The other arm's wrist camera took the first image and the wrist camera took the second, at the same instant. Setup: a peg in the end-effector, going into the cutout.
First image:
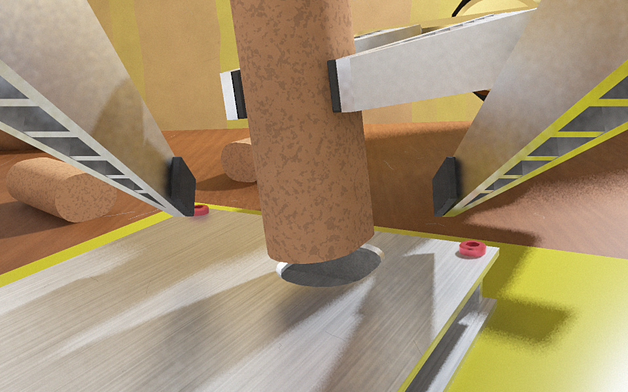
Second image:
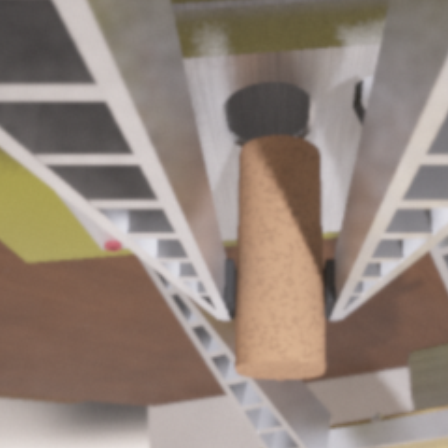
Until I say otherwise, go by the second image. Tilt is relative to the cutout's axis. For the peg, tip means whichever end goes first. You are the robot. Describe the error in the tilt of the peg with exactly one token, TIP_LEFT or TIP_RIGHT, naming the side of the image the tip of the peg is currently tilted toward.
TIP_RIGHT
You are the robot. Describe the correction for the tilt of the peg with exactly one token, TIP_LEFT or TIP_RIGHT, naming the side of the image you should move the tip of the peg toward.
TIP_LEFT
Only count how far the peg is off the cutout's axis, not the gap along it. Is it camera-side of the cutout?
No.
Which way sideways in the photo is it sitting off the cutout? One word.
right
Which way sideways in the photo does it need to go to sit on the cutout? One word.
left
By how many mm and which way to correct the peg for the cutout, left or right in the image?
1.9 mm left
